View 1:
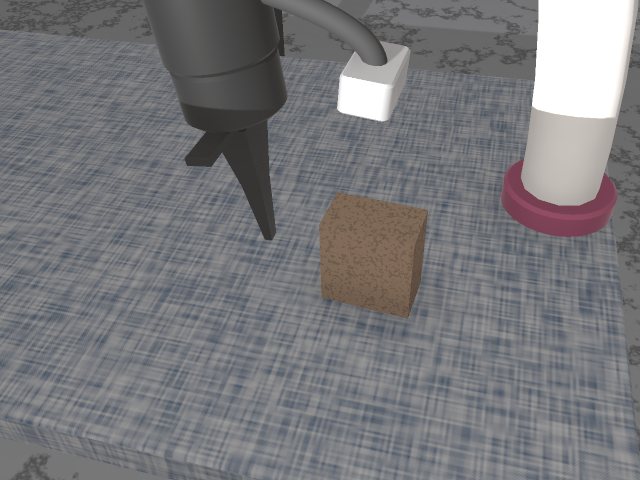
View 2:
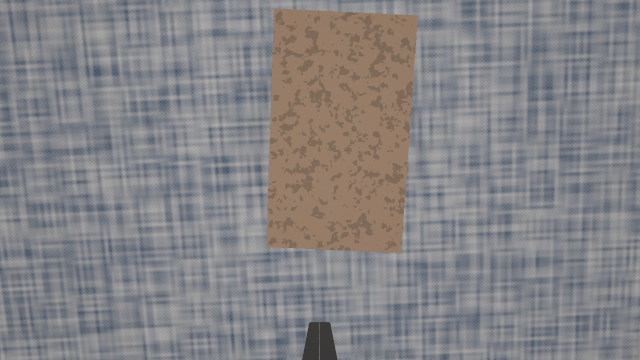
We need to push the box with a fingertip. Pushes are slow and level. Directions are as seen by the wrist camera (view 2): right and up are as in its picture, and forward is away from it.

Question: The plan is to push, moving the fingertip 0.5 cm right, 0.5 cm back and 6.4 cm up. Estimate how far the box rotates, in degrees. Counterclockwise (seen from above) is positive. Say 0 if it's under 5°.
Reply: 0

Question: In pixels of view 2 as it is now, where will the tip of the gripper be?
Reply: (330, 175)
